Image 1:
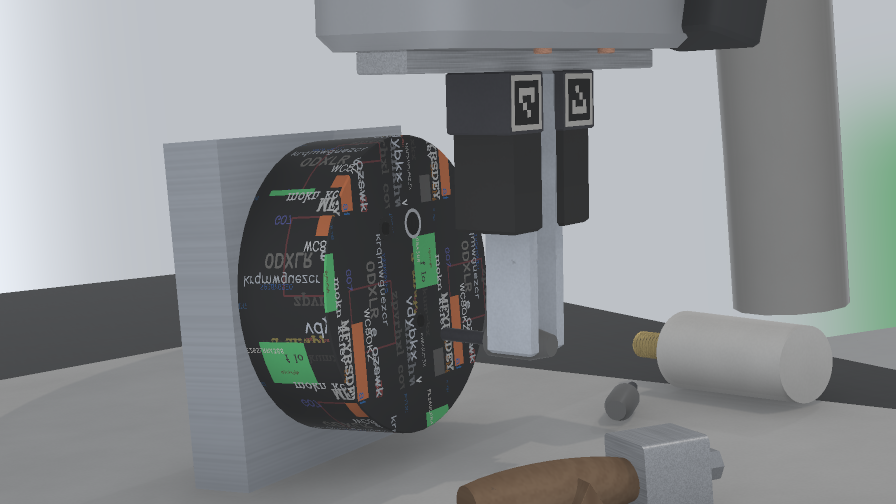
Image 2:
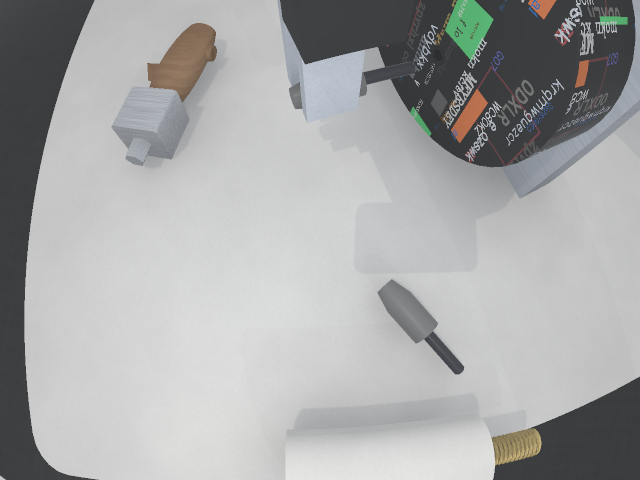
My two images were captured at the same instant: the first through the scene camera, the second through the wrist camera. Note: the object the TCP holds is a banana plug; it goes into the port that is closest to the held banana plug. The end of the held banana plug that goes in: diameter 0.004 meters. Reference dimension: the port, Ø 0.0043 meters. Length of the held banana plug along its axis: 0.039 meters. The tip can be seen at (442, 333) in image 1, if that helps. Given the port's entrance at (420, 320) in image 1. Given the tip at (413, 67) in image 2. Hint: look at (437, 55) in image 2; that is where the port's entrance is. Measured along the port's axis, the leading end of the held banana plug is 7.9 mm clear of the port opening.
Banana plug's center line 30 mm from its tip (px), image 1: (526, 342)
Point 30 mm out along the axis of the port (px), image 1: (506, 321)
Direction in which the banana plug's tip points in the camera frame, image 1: [-0.81, -0.06, 0.58]
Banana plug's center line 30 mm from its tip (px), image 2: (321, 90)
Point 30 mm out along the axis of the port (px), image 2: (352, 76)
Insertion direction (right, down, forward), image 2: [0.91, -0.39, 0.16]
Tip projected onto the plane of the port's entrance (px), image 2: (433, 62)
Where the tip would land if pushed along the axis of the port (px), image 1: (421, 333)
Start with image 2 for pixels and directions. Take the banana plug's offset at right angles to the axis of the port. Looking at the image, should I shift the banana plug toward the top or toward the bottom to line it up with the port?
Shift it toward the top of the image.
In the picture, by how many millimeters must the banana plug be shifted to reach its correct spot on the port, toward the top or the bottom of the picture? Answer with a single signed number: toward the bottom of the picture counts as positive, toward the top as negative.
-2.0 mm
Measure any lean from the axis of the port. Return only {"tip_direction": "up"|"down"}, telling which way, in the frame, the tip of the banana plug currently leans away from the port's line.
{"tip_direction": "down"}
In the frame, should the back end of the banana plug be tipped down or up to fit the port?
down
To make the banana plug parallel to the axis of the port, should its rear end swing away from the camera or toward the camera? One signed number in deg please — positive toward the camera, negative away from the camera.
5.9
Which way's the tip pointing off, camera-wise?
Toward the camera.
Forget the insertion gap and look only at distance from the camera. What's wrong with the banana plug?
Too far from the camera.
